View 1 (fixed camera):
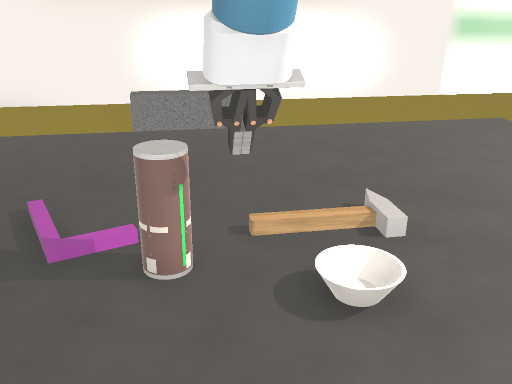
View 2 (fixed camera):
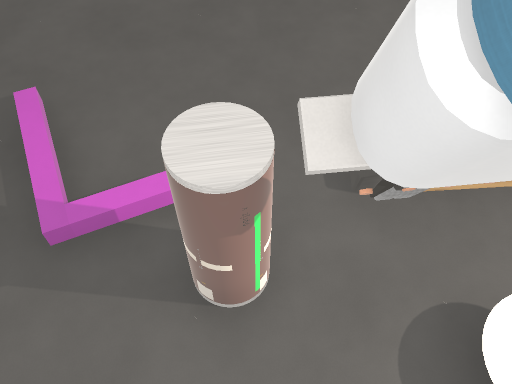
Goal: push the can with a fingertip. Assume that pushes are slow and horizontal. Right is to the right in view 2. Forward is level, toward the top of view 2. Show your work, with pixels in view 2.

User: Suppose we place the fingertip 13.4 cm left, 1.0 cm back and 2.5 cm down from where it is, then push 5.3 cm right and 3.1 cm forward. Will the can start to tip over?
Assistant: Center of mass: (225, 218)
Path: (91, 226) to (209, 173)
The push is 11.4 cm up, and the edge of the base is 2.6 cm past the center of mass.
Tipping takes table friction over about 0.2, and most tables have more.
Answer: Yes.
